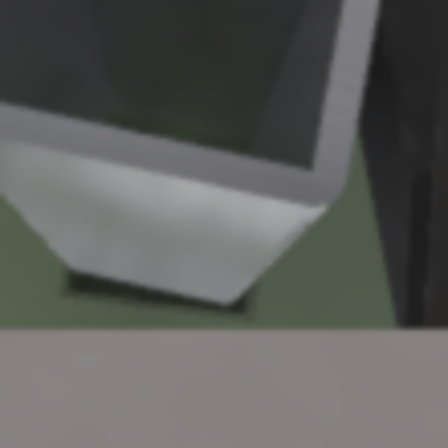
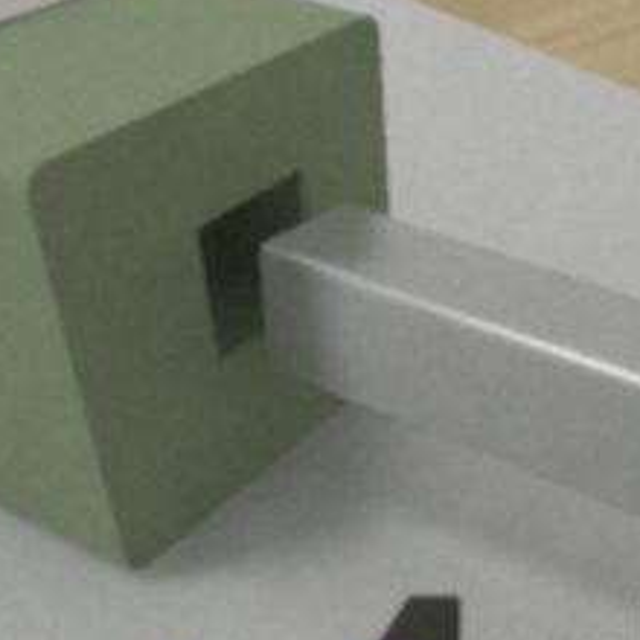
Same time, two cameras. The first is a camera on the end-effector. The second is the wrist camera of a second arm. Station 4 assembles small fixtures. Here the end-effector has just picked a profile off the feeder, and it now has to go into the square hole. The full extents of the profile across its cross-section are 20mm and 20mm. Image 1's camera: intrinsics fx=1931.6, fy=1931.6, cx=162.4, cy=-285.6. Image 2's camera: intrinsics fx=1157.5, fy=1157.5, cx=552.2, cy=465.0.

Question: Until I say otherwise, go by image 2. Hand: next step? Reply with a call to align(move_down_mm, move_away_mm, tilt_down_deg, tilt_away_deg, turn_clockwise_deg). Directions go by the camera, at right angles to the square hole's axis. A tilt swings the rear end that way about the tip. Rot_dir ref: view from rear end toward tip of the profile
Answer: align(-0.3, -0.5, 0, 0, -5)
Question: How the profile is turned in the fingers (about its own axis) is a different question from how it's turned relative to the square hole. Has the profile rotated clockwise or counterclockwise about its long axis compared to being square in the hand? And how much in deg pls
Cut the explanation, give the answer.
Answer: clockwise, 12°
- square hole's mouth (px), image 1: [168, 208]
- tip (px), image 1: [167, 197]
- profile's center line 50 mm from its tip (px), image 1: [168, 150]
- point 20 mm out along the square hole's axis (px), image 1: [169, 193]
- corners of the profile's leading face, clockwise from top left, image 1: [101, 92], [269, 129], [235, 305], [62, 266]
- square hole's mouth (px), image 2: [262, 266]
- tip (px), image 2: [309, 285]
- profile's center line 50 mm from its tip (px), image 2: [613, 395]
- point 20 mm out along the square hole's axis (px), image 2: [372, 306]
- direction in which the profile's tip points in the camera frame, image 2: [-0.87, -0.34, 0.36]
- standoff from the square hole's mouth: 8.5 mm
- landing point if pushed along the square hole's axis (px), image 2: [264, 268]
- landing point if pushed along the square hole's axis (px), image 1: [167, 203]
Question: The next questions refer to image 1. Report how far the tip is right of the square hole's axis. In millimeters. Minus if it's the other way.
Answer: -0.2
